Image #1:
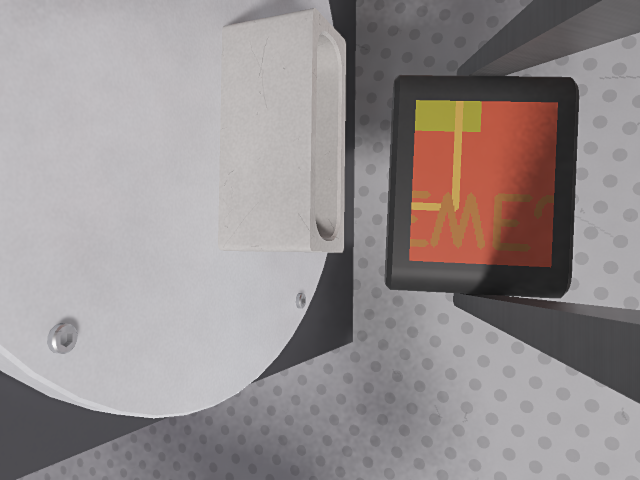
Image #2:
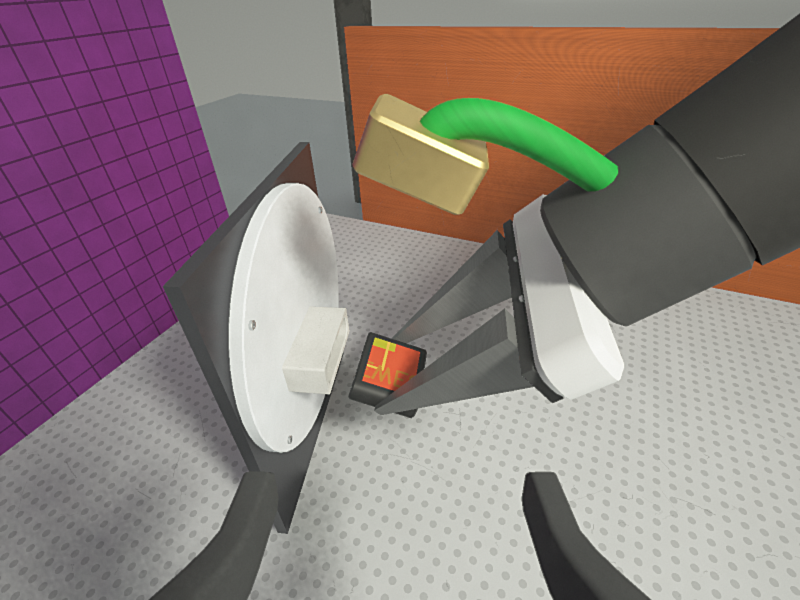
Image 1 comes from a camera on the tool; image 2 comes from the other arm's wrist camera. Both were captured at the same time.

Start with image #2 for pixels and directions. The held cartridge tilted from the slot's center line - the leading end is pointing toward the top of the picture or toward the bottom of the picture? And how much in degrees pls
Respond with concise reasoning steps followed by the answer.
Leading end at (358, 362)
30 mm back along its center line: (403, 377)
If it were straight, that would be at (405, 365)
The difference has a component of 11.7 px toward the bottom of the picture
At about 1.6 px/mm, that's 11.7 / 1.6 = 7.3 mm
Its back end leans asin(7.3 / 30) = 14° that way, so its leading end points toward the top of the picture
Answer: 14 degrees up
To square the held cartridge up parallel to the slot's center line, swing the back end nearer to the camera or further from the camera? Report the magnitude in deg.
12 degrees nearer
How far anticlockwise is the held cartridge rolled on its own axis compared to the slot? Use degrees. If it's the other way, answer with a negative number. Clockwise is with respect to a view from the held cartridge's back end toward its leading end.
1
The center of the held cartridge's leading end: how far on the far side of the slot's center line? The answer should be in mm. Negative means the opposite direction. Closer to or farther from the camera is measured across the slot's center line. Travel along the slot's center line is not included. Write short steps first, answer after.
Image #2: leading end at (358, 362), slot at (338, 348)
Image #1: leading end at (389, 183), slot at (329, 137)
Let g be the gap along the axis, d the offset away from image #2's camera, and s the offset downward in image #2
s ≈ 8.4 mm
In image #2 it looks 13.7 mm out along the axis: 0.97 g + 0.25 d = 13.7
In image #1 it looks 12.4 mm across the axis (down is positive): -0.5 d + 0.87 s = 12.4
Solving: g = 16.7 mm, d = -10.2 mm
Answer: -10.2
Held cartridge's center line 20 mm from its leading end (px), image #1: (472, 186)
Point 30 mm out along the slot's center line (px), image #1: (445, 127)
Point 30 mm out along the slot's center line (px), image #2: (382, 351)
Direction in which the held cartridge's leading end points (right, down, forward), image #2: [-0.95, -0.31, -0.06]
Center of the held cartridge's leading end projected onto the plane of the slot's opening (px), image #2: (333, 361)
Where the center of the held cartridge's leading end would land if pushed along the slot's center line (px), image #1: (326, 186)
